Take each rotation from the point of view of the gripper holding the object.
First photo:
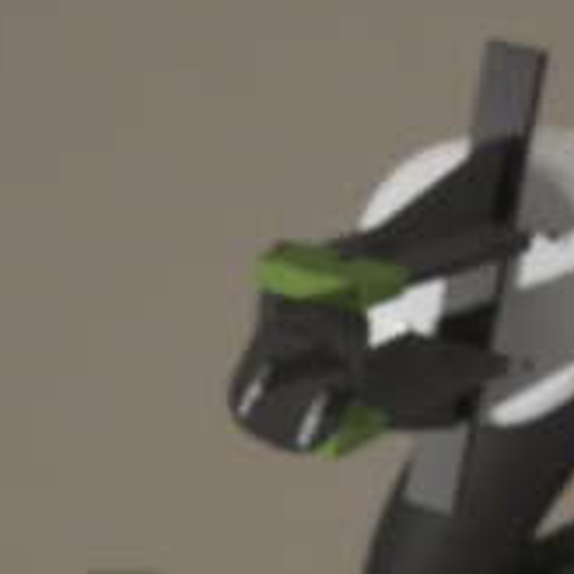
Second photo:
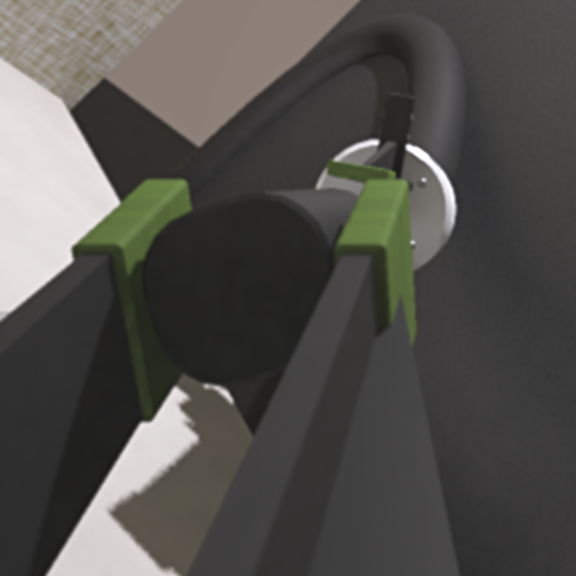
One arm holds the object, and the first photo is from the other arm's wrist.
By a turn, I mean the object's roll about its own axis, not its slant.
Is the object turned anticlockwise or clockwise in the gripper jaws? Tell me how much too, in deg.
anticlockwise, 17 degrees
